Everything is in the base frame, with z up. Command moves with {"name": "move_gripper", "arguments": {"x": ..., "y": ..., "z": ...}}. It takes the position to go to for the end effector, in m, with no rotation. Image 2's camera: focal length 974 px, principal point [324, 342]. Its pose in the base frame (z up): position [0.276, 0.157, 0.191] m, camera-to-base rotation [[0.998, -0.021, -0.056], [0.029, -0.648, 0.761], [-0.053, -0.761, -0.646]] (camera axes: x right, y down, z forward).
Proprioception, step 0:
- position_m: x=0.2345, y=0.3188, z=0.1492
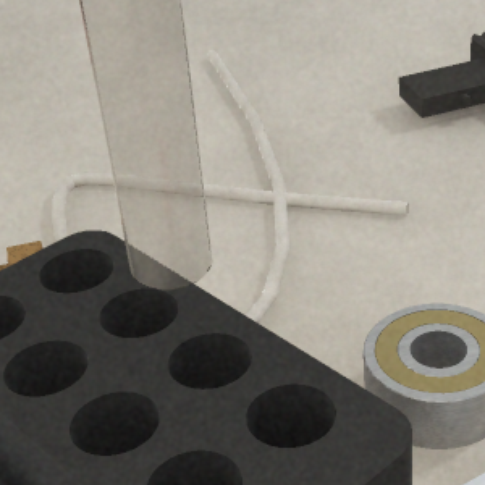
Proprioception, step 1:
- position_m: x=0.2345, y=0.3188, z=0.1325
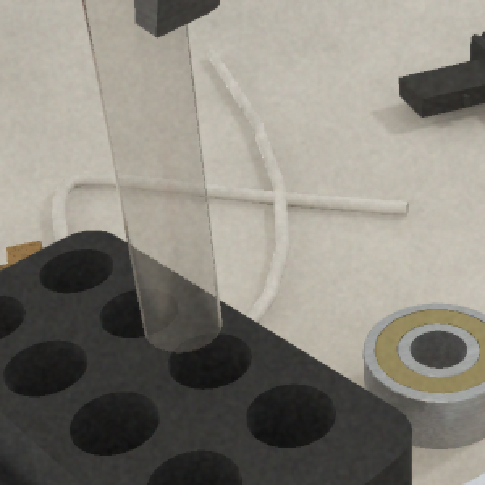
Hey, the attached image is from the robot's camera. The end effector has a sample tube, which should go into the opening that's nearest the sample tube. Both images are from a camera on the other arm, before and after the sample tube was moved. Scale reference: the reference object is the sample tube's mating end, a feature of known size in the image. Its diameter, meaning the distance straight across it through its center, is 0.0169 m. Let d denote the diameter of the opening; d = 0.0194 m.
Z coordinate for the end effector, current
0.1325 m
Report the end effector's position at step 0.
x=0.2345, y=0.3188, z=0.1492
